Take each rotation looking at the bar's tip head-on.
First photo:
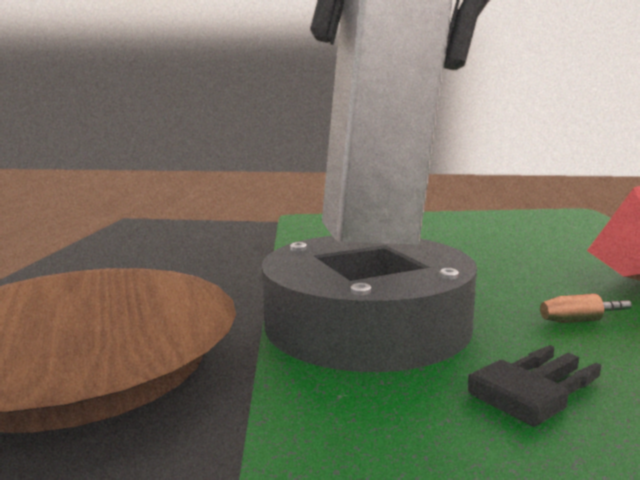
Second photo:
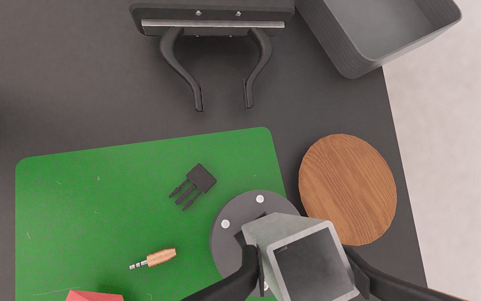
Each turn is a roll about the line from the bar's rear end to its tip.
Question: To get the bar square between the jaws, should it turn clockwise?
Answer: No
